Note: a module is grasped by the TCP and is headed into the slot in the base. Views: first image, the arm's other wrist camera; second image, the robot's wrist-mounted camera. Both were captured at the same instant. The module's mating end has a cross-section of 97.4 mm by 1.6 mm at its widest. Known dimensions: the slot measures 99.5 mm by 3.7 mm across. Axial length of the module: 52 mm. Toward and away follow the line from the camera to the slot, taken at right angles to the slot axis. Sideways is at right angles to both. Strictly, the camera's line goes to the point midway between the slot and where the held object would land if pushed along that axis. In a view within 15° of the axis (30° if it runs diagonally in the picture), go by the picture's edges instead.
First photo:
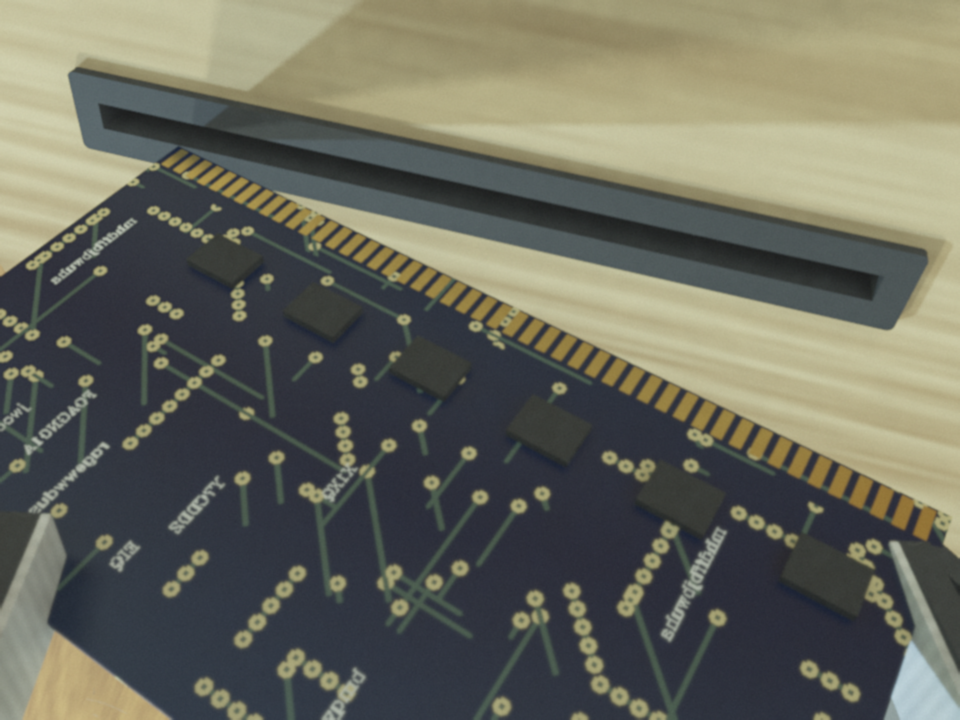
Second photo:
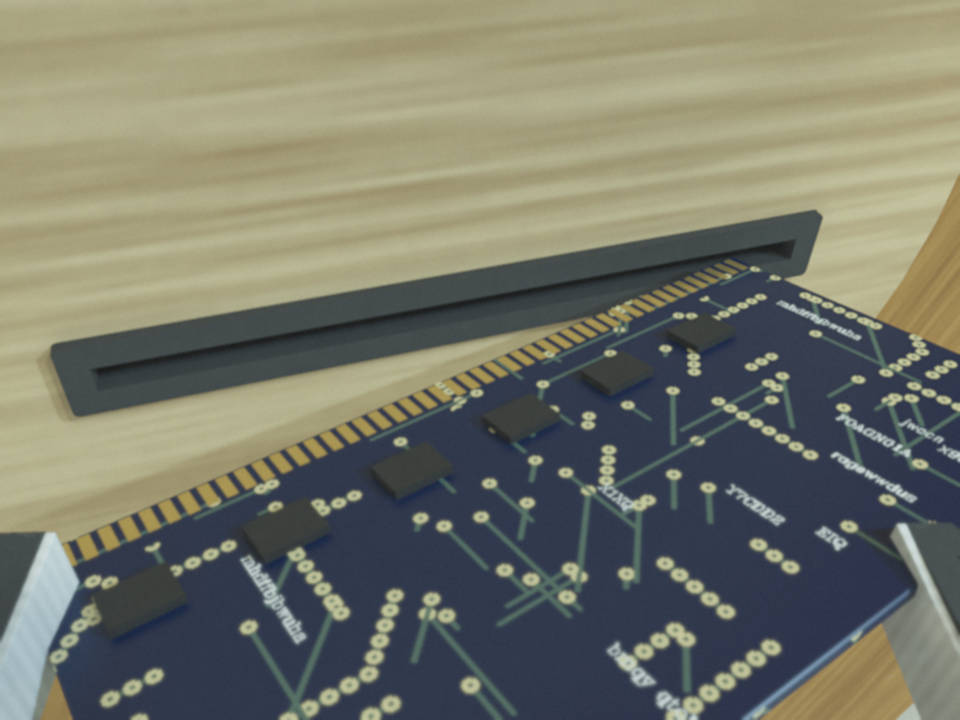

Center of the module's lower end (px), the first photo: [504, 305]
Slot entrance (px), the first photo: [466, 197]
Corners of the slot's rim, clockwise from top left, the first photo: [102, 103], [878, 275], [866, 300], [107, 129]
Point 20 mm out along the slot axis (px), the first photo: [416, 291]
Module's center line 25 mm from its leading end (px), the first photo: [368, 467]
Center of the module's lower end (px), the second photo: [449, 382]
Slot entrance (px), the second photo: [479, 308]
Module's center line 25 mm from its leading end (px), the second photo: [587, 490]
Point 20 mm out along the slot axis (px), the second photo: [531, 405]
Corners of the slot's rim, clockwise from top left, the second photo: [95, 368], [793, 239], [786, 259], [103, 390]
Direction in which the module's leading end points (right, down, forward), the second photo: [-0.57, -0.41, 0.71]
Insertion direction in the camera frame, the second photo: [-0.31, -0.63, 0.71]
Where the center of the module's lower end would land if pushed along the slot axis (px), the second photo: [414, 305]
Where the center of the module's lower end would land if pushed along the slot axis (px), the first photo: [534, 230]
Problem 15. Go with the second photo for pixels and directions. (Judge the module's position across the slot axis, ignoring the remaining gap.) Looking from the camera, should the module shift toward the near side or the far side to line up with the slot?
Far side
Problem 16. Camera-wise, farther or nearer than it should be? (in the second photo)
Nearer
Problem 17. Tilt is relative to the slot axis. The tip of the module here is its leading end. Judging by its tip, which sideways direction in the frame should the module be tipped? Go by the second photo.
Right
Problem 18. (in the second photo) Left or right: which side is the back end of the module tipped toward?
Right
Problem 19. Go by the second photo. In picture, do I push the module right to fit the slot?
Yes
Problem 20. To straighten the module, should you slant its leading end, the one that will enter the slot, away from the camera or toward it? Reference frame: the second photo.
toward
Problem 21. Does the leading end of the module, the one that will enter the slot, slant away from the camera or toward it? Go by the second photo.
away
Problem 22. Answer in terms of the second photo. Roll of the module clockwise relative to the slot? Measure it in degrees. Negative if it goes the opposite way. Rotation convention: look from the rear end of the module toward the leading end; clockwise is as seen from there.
0.0
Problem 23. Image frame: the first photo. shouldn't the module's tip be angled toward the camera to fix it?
no
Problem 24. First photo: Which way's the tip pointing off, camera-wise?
Toward the camera.
